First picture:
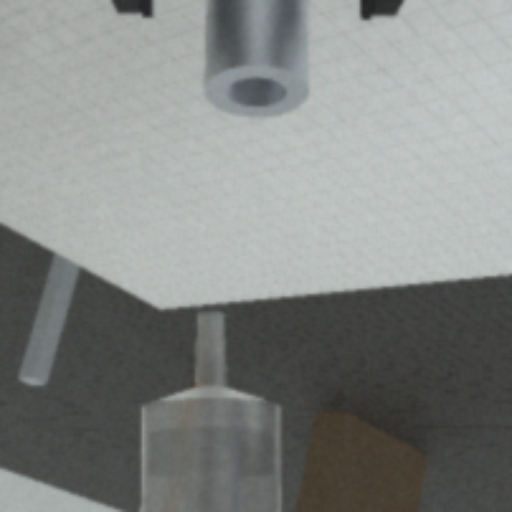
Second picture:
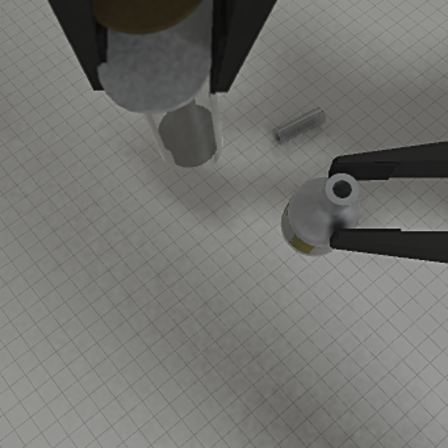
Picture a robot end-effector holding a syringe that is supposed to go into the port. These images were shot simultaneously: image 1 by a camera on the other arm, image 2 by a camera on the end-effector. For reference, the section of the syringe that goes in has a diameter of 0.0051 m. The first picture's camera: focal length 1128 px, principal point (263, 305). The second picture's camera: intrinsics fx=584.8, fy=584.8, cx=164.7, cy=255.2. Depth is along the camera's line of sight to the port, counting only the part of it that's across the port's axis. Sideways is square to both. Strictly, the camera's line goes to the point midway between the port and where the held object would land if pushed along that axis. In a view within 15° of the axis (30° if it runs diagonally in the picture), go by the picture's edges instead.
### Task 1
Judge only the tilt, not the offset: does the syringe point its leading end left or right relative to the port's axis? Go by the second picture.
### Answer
Right
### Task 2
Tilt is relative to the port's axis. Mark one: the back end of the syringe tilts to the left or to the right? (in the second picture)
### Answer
left
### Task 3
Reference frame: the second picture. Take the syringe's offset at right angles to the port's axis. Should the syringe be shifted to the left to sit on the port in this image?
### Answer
No
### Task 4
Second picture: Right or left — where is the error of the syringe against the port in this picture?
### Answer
Left
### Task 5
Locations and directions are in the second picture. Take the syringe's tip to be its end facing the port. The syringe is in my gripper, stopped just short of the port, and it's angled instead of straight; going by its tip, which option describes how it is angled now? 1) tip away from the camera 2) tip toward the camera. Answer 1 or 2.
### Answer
1
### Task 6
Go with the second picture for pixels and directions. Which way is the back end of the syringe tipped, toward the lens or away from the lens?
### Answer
Toward the lens
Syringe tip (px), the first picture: (210, 314)
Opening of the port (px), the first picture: (256, 92)
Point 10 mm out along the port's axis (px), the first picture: (256, 171)
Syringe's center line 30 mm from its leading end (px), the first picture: (211, 507)
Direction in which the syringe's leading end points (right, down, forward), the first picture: [-0.01, -0.97, 0.23]
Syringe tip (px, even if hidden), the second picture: (195, 159)
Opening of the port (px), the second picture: (342, 189)
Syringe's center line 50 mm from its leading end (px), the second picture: (178, 96)
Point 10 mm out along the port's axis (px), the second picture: (349, 180)
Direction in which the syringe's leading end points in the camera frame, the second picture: [0.14, 0.18, 0.97]
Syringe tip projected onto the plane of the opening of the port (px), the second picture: (195, 168)
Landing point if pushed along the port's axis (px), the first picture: (212, 257)
